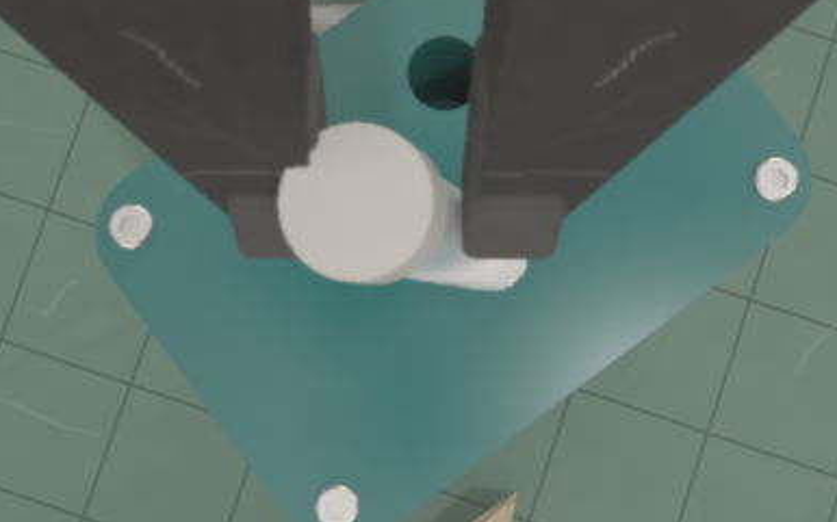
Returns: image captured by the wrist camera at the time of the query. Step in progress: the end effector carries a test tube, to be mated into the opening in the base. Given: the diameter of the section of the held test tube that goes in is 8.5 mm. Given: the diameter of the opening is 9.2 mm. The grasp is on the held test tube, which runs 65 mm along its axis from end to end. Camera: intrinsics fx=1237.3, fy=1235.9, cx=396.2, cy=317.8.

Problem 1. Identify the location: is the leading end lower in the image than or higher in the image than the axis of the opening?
Lower
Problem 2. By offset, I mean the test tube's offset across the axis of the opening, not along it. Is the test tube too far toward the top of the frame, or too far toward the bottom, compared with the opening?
Too far toward the bottom
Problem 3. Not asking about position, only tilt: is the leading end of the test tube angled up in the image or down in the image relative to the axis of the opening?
Up
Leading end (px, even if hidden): (492, 254)
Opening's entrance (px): (445, 73)
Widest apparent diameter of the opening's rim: 77 px
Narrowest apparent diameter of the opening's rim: 74 px
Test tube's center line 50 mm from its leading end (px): (403, 220)
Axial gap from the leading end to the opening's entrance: 3.0 mm
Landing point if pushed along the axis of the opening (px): (491, 258)
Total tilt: 12°
